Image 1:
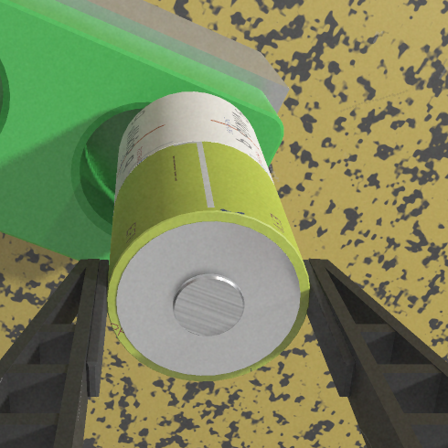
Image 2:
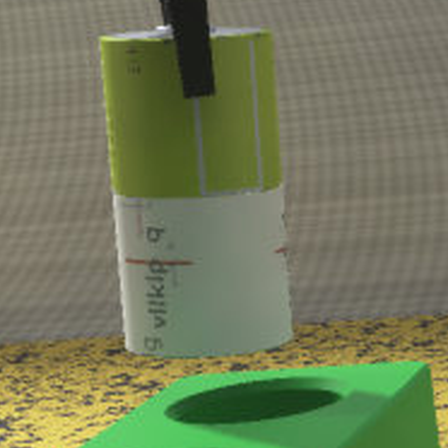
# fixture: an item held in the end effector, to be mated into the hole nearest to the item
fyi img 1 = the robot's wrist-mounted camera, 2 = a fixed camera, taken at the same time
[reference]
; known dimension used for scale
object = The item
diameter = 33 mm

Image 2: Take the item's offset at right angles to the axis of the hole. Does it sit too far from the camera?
Yes.

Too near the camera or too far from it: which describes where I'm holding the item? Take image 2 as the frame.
Too far from it.

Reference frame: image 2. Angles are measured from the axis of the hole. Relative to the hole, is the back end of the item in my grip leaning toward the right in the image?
Yes

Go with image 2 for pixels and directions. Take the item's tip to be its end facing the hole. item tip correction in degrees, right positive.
4

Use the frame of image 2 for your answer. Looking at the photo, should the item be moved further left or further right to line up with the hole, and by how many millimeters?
Further right, 8.0 mm

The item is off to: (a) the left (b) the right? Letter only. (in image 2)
a
